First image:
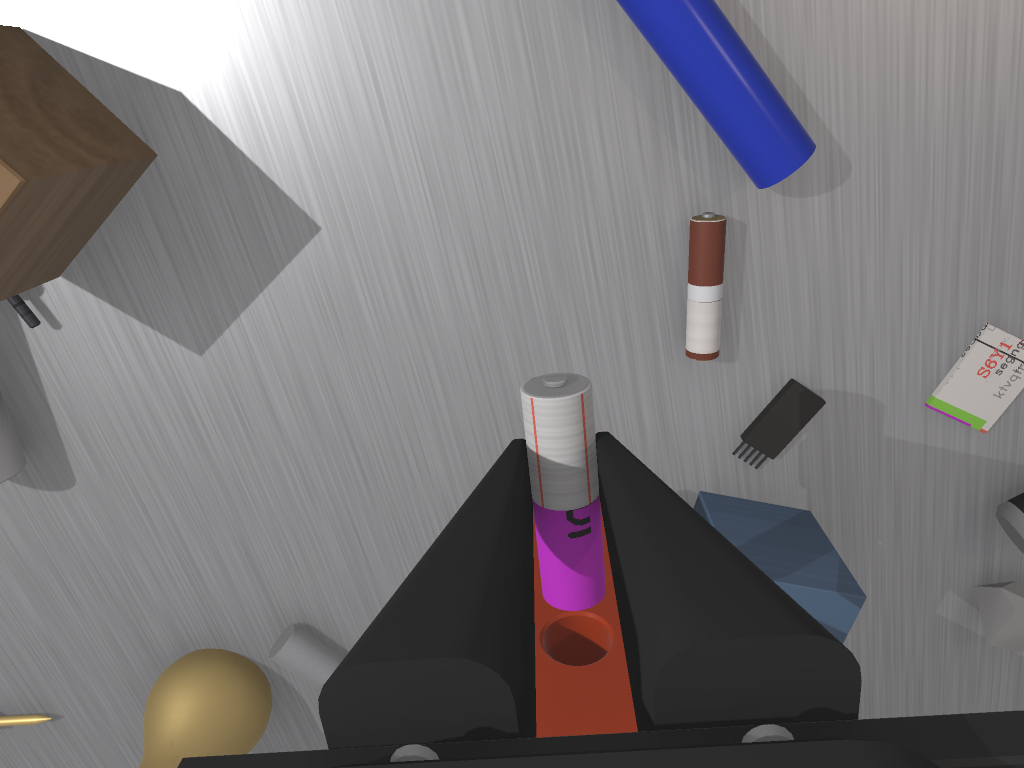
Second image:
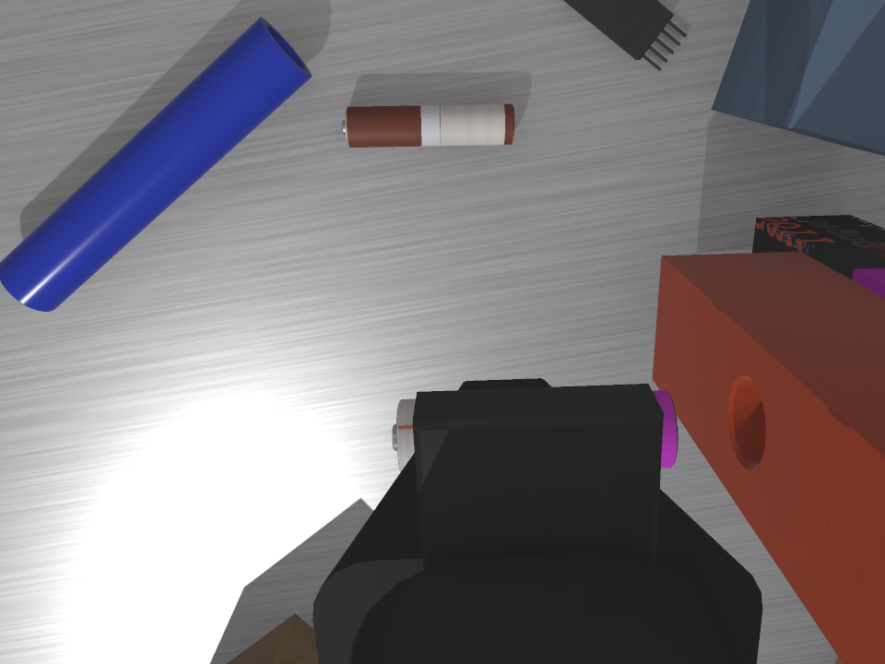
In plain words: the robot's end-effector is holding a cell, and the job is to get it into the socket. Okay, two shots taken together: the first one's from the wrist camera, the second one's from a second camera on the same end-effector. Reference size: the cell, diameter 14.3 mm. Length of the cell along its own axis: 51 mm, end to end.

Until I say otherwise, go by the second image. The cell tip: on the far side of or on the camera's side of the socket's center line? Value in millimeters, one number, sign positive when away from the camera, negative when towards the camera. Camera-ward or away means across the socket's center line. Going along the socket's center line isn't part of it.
-1.2
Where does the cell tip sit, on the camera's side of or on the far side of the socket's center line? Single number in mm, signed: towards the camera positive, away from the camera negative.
+1.2
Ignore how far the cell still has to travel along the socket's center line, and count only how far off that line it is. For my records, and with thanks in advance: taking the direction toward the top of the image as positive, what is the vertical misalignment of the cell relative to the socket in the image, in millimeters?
-0.7 mm
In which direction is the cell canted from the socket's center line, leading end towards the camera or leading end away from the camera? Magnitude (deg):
Towards, 3.3°
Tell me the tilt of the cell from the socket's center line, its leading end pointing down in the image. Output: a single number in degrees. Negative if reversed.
0.0
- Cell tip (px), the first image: [574, 591]
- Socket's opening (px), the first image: [576, 637]
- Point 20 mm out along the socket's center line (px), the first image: [573, 568]
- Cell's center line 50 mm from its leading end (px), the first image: [555, 384]
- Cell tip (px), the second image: [669, 428]
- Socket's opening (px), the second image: [745, 422]
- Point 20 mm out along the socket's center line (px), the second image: [639, 425]
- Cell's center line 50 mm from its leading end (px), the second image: [400, 437]
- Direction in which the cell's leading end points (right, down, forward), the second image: [1.00, -0.04, -0.04]
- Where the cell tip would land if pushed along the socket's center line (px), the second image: [748, 425]
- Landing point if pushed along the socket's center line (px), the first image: [576, 641]
